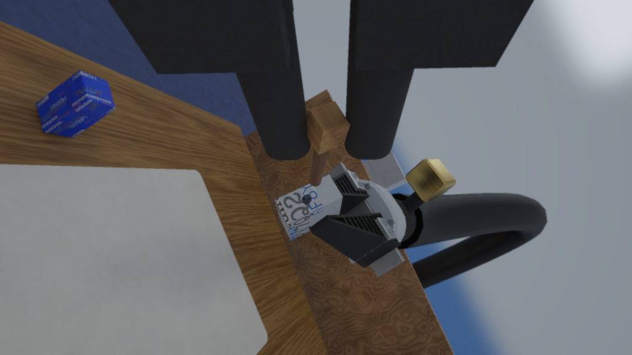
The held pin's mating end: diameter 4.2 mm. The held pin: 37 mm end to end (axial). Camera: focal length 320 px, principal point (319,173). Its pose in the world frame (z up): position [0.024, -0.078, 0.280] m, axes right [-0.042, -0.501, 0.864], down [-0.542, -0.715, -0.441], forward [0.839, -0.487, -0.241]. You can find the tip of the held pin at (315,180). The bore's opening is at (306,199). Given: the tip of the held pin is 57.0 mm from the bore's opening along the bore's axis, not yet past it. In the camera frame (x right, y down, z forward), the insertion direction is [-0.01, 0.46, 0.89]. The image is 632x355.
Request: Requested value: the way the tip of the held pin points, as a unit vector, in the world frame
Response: [0.51, -0.70, -0.50]
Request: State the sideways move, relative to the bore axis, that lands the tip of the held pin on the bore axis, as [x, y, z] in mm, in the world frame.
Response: [14.7, 9.4, 0.6]
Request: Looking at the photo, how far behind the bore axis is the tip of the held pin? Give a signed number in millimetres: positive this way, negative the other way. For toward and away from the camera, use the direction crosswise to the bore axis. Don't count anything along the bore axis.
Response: -17.0
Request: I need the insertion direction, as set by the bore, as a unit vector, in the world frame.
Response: [0.50, -0.75, -0.43]
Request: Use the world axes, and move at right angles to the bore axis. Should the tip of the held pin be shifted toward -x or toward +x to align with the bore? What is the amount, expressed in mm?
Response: +x, 14.7 mm
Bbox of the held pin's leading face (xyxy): [309, 175, 321, 186]
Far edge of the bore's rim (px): (306,194)
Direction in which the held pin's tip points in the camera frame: [-0.10, 0.44, 0.89]
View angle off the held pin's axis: 25.6 deg
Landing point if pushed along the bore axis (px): (315,230)
